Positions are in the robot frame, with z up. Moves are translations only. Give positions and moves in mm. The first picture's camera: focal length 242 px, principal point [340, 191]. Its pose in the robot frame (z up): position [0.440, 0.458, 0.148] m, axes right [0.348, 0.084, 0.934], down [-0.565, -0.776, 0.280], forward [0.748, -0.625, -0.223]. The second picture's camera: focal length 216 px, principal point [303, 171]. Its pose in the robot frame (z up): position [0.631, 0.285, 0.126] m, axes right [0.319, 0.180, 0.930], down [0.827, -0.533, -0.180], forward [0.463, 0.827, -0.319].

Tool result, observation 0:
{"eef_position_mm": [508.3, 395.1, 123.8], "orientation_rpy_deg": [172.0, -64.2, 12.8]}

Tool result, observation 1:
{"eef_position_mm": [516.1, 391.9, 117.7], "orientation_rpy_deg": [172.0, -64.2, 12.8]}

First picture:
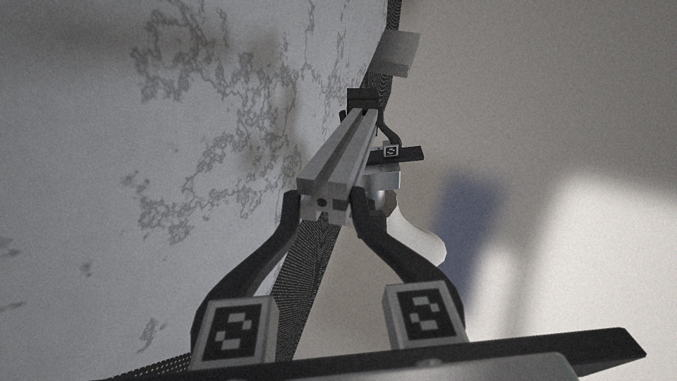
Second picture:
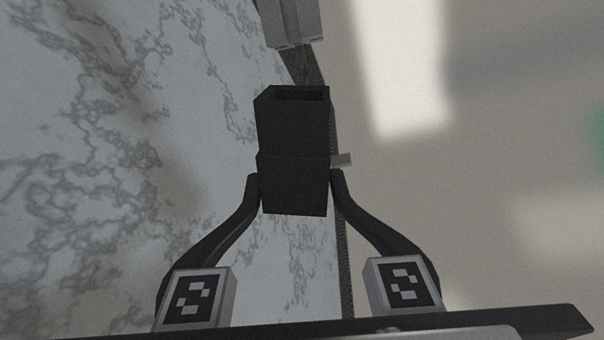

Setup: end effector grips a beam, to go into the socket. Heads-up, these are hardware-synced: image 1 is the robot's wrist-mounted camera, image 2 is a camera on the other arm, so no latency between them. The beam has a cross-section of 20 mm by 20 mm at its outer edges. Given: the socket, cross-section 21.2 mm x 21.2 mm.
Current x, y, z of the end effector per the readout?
[516.1, 391.9, 117.7]

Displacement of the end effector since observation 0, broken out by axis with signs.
[7.8, -3.2, -6.1]
